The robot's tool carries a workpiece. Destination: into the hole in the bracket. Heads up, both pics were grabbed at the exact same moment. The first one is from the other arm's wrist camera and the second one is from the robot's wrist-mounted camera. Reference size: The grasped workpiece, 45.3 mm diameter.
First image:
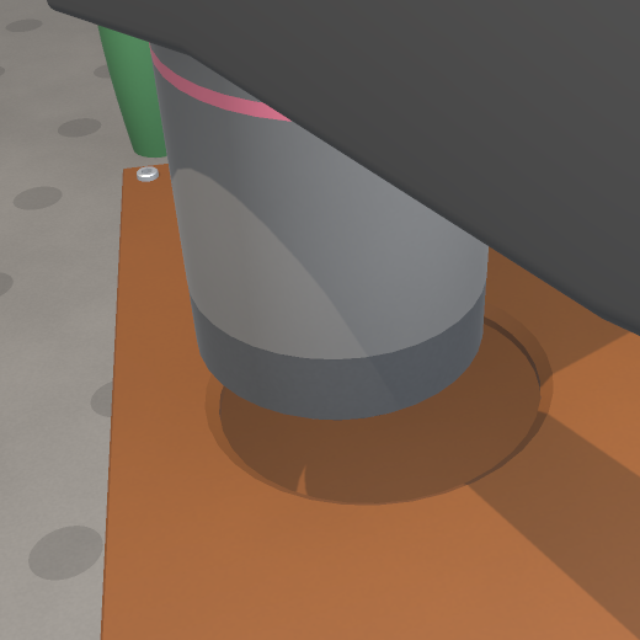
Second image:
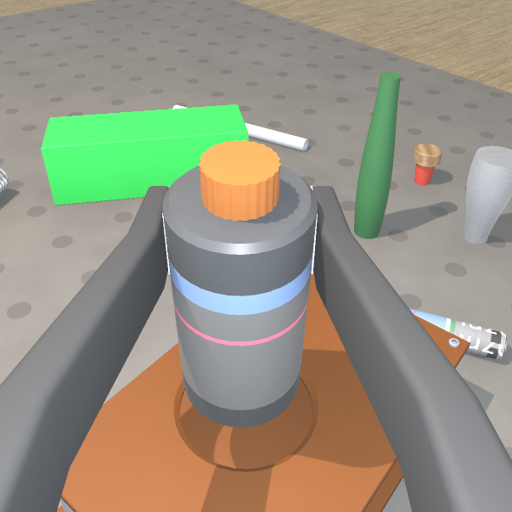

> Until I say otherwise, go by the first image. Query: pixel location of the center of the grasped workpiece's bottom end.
(342, 331)

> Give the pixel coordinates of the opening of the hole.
(380, 380)

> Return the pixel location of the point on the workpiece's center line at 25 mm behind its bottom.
(335, 198)

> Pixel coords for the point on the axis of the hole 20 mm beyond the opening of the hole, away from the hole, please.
(371, 278)

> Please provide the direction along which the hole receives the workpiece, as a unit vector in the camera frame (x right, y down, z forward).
[0.02, 0.78, 0.62]

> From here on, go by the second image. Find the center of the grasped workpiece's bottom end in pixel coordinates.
(241, 376)

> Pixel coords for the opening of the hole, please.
(246, 402)

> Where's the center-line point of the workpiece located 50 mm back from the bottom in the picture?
(240, 289)

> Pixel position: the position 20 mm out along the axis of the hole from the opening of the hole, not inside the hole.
(245, 369)

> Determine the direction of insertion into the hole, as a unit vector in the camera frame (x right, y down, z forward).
[0.00, 0.82, 0.58]

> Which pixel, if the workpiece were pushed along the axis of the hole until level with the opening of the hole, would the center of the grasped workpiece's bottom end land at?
(241, 390)

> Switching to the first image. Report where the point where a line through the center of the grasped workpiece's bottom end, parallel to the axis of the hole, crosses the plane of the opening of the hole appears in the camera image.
(346, 372)

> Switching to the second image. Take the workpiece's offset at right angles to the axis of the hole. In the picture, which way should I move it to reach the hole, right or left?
right

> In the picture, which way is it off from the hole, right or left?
left

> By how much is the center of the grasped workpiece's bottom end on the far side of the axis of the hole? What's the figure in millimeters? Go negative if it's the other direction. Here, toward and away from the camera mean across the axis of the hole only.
+5.9

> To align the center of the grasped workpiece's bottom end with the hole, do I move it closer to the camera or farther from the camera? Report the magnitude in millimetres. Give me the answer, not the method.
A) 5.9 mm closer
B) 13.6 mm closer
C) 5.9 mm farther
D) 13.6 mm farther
A

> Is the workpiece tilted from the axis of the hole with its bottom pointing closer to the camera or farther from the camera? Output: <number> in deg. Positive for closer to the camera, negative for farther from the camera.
-4

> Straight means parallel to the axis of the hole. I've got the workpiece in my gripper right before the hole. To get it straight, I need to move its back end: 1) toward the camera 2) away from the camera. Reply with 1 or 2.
2

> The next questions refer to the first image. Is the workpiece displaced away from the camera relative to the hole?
Yes

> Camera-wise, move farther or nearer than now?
Nearer

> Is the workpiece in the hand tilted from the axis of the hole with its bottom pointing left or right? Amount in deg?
left, 3°

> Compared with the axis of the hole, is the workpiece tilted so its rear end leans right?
yes
